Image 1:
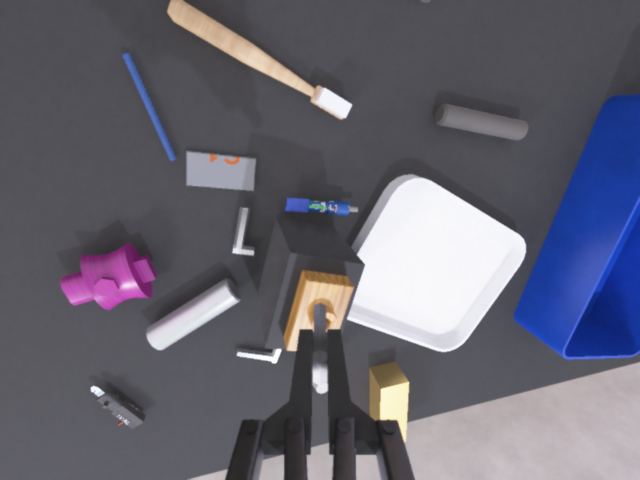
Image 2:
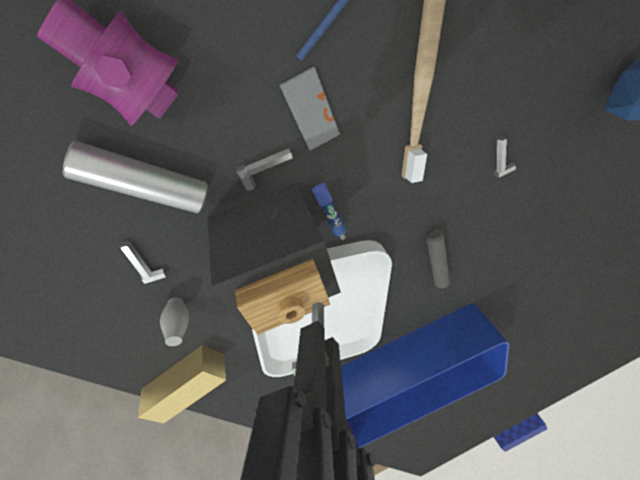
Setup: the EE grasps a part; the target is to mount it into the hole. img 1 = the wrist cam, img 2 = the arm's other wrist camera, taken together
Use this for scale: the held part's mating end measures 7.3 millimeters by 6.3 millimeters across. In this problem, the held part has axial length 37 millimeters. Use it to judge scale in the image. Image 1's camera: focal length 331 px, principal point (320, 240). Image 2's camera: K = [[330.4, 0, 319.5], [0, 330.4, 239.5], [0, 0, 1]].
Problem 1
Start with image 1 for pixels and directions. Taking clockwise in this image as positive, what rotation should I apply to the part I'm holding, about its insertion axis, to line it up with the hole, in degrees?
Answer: +17°
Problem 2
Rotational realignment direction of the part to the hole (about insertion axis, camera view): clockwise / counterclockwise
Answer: clockwise
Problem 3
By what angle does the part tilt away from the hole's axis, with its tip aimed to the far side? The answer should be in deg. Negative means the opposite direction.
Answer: -6
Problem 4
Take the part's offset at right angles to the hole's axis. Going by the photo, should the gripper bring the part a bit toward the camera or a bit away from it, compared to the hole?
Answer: A bit away from the camera, 18 mm.
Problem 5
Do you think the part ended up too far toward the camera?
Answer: Yes
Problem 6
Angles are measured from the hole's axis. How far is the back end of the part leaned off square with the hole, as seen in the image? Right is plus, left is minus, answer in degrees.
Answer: -17°
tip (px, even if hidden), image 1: (319, 307)
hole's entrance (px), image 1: (325, 324)
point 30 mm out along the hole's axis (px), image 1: (340, 361)
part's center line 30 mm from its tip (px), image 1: (319, 356)
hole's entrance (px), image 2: (292, 315)
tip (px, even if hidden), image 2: (318, 306)
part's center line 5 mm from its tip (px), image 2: (318, 313)
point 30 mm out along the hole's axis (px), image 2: (306, 363)
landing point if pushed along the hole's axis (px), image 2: (313, 294)
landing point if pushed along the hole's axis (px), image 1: (316, 298)
